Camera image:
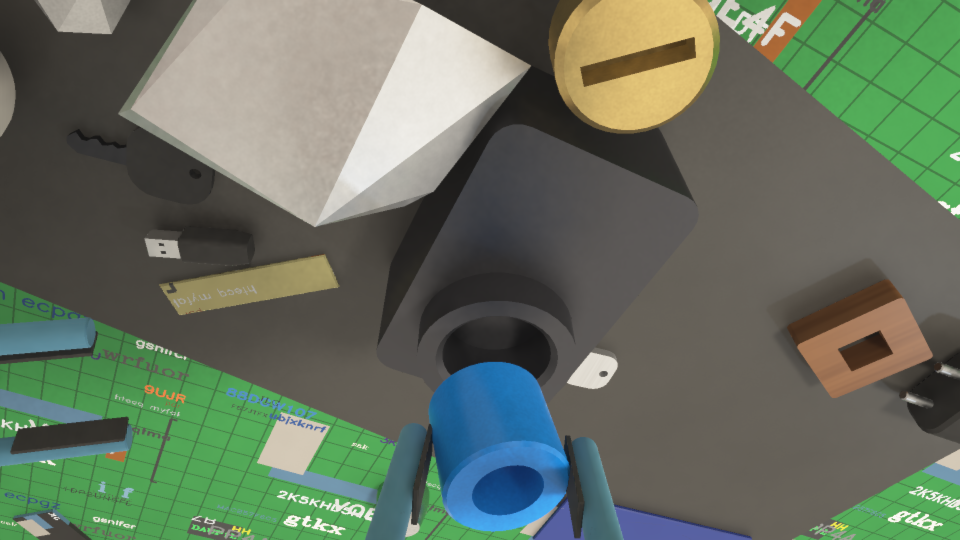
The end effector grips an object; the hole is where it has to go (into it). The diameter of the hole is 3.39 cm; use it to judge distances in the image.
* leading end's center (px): [485, 406]
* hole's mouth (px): [496, 360]
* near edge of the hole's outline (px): [496, 320]
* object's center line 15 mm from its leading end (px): [496, 447]
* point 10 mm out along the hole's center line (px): [497, 385]
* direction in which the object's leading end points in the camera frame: [-0.18, -0.53, 0.83]
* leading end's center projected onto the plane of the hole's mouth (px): [484, 346]
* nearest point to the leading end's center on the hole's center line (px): [498, 420]

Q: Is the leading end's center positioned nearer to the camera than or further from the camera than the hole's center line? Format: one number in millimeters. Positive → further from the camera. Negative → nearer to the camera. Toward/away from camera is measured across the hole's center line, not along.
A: -6.4

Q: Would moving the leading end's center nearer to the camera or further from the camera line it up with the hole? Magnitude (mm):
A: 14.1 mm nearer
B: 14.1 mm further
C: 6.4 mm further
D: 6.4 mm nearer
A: C

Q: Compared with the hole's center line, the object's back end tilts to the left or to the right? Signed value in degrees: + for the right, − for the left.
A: 10.2

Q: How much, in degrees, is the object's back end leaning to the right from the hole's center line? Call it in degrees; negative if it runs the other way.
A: 10.2

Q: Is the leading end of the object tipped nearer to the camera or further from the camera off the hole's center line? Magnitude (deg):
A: 5.6 degrees further

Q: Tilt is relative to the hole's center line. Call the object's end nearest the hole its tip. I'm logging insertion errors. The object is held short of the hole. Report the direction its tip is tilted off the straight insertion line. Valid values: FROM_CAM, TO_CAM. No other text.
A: FROM_CAM
